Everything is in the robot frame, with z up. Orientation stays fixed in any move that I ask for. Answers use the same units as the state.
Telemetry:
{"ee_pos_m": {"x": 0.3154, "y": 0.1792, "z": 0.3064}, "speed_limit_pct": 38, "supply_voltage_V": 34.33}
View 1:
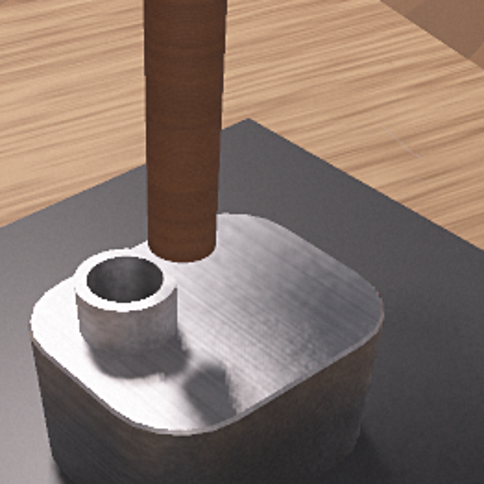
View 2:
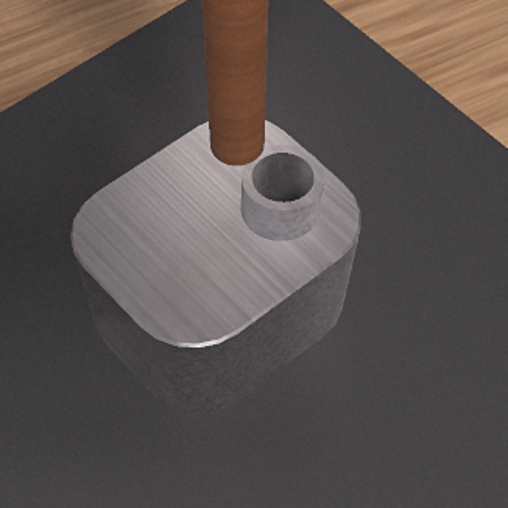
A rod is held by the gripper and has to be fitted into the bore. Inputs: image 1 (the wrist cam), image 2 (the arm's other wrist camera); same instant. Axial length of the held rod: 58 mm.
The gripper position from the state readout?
{"x": 0.3154, "y": 0.1792, "z": 0.3064}
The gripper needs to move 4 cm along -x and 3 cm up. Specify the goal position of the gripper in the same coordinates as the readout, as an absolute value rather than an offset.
{"x": 0.2754, "y": 0.1792, "z": 0.3364}
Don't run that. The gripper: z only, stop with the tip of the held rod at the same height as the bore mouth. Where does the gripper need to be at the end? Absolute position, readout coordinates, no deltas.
{"x": 0.3154, "y": 0.1792, "z": 0.3009}
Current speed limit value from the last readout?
38%
